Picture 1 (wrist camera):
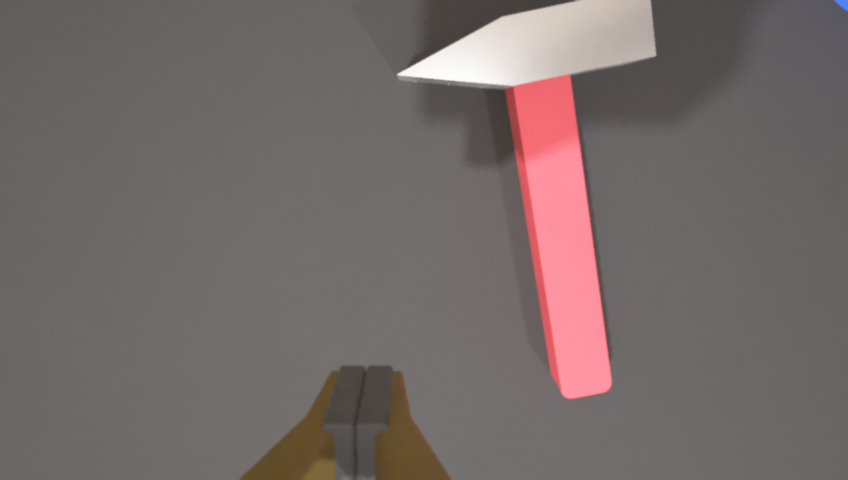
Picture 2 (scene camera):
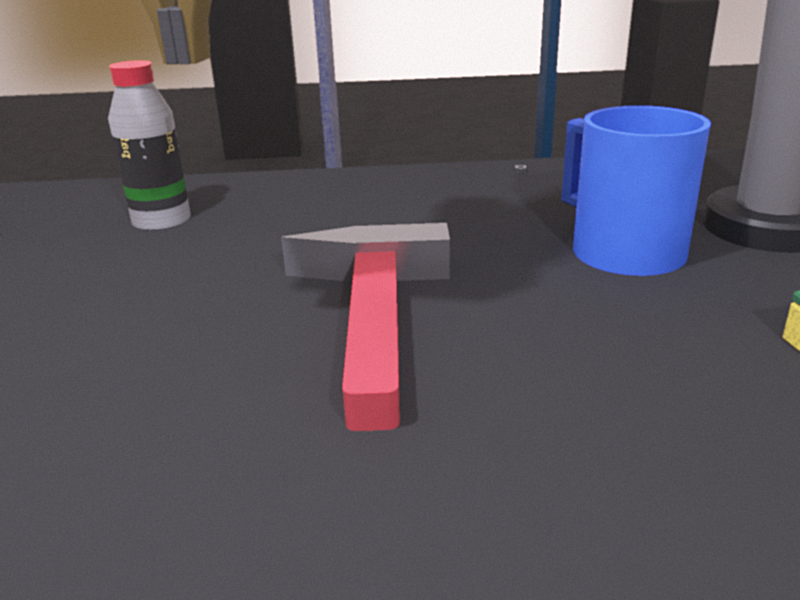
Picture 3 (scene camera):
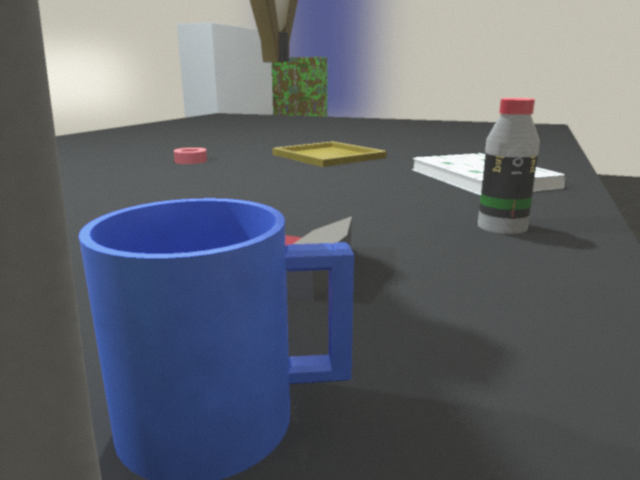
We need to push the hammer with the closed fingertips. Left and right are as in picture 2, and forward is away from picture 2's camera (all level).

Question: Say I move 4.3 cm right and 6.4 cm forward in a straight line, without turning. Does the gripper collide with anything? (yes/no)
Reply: no
